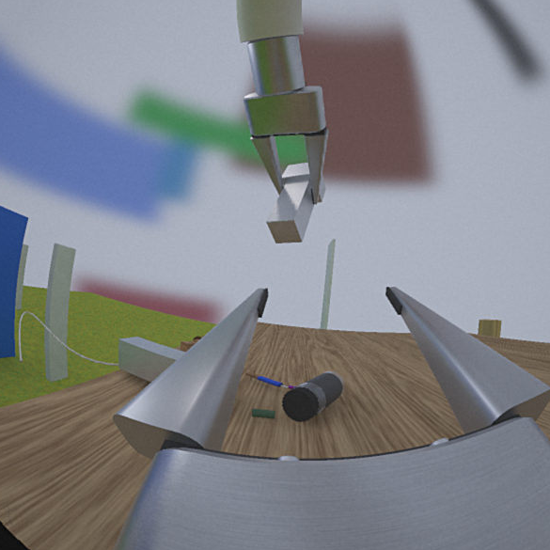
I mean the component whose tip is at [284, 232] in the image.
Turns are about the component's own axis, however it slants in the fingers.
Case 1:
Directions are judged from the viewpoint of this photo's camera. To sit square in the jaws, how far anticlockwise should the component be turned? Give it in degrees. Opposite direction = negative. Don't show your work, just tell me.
-8.0
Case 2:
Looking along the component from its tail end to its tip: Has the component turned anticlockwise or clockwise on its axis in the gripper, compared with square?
clockwise
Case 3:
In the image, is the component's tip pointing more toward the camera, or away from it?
toward
